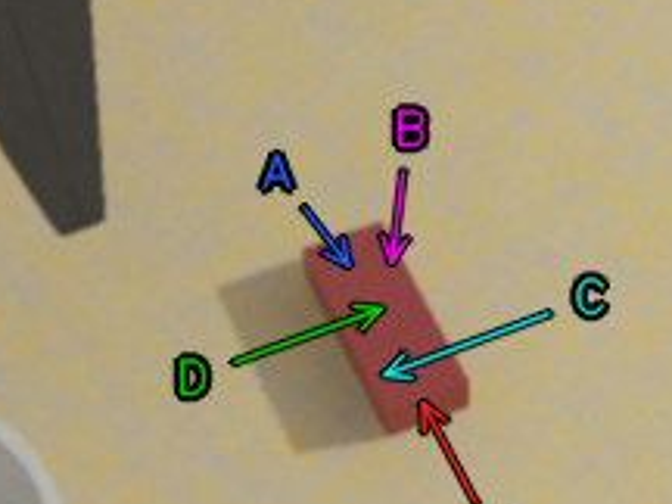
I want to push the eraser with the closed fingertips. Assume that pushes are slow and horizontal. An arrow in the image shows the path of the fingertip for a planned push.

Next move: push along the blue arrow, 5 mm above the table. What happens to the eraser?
It slides along with almost no turn.
